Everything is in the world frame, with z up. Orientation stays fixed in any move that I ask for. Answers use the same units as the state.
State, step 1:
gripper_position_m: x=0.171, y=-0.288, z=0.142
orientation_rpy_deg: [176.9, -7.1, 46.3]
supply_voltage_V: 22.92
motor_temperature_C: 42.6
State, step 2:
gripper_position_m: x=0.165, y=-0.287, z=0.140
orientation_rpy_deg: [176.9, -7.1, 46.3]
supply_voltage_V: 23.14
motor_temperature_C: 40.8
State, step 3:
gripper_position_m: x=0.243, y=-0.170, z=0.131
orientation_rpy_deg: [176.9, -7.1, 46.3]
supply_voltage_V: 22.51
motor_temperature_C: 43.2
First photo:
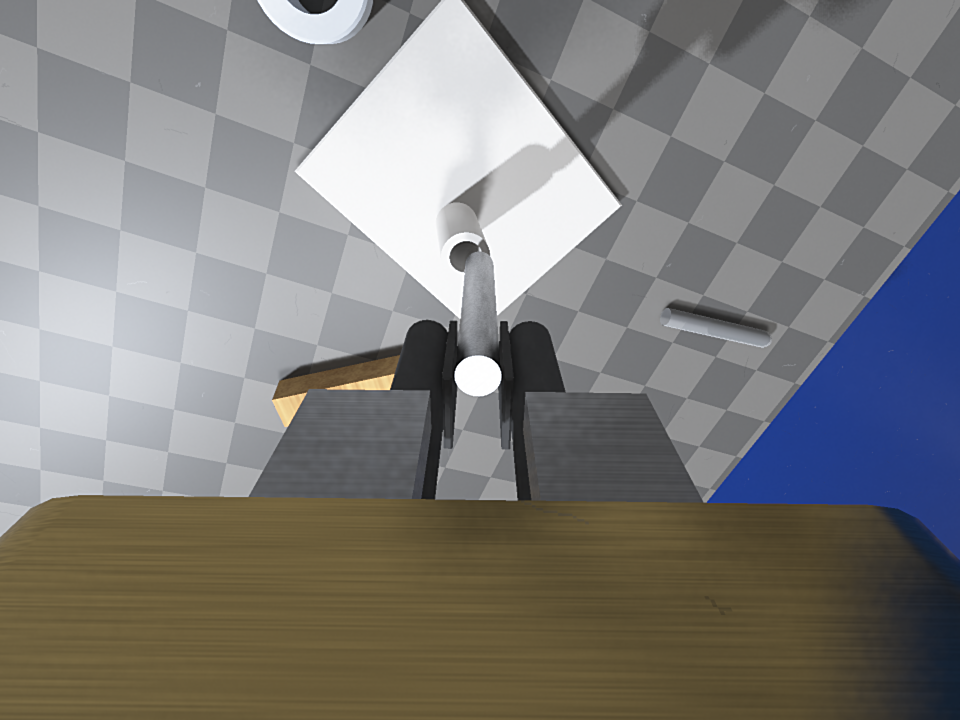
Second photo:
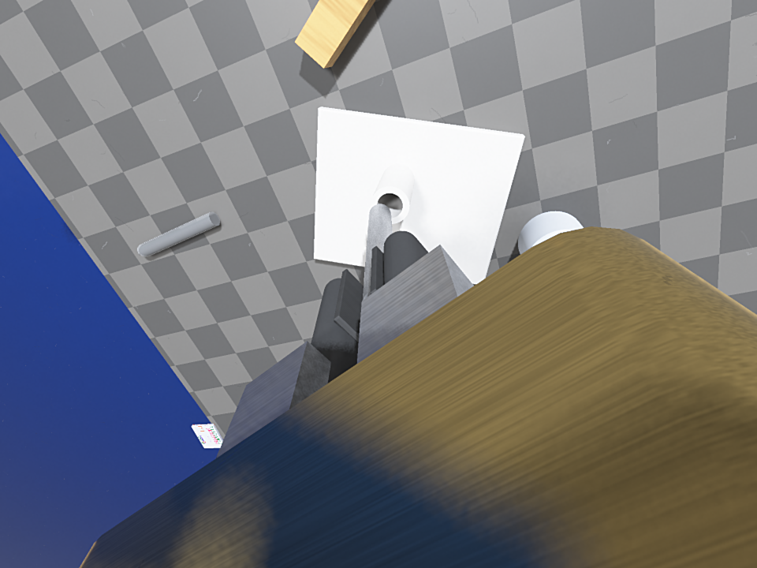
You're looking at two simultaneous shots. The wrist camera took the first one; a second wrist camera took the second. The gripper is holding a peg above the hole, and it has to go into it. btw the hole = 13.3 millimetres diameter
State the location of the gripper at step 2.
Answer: x=0.165, y=-0.287, z=0.140

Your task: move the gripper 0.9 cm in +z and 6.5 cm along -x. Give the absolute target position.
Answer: x=0.178, y=-0.170, z=0.140
